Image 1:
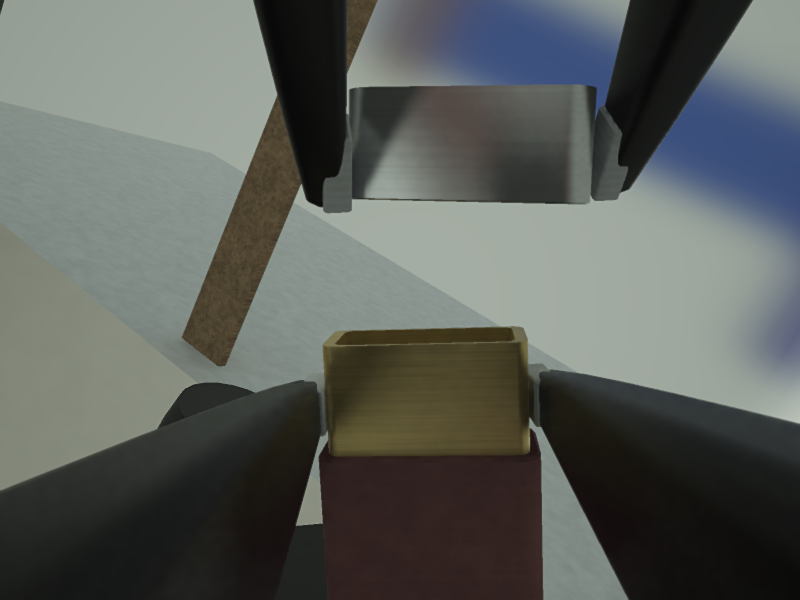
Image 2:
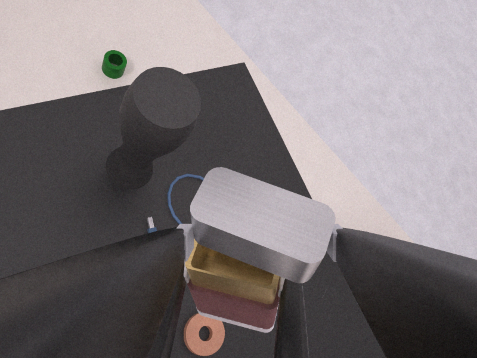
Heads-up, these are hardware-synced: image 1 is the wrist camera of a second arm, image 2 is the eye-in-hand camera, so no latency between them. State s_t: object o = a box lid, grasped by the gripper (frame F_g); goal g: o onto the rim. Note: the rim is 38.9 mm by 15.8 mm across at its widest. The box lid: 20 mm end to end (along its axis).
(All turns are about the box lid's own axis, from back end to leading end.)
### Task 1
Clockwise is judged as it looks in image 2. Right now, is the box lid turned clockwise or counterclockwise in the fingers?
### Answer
clockwise
